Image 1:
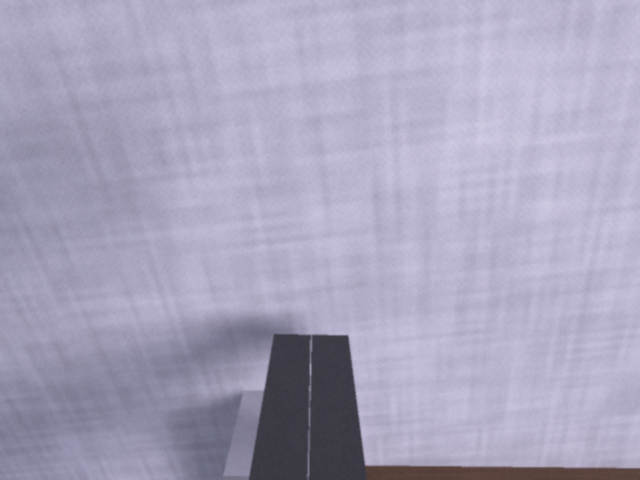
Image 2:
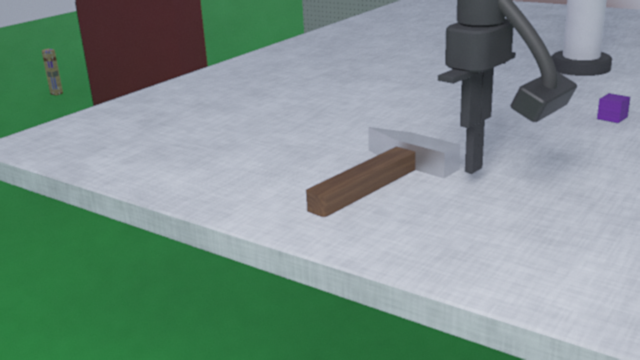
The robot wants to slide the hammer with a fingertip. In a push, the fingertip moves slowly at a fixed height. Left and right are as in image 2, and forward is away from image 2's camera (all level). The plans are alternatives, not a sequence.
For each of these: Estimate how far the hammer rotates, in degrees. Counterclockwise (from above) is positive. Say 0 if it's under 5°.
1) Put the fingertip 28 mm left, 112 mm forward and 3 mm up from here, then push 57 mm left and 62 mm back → 50
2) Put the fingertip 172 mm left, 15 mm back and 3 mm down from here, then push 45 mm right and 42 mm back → 20
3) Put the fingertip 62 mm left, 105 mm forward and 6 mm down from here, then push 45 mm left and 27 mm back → 29
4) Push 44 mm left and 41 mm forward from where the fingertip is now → 0
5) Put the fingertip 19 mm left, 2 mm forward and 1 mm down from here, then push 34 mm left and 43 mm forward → 0
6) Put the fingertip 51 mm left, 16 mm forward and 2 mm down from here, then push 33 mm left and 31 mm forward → -28
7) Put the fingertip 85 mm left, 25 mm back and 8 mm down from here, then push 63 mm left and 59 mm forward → -42
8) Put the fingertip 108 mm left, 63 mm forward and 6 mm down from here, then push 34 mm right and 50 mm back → 36
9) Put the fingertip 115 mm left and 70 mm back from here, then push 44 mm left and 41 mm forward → -14
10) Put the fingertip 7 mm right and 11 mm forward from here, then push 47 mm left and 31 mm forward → 0
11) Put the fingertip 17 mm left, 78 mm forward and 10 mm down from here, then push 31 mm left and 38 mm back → -30
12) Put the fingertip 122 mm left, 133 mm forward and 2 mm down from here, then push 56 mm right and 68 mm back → 0
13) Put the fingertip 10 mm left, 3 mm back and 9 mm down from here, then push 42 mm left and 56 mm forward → 0
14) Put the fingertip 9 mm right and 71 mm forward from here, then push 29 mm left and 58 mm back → -30
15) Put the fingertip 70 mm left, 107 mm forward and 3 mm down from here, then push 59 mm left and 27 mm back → 24
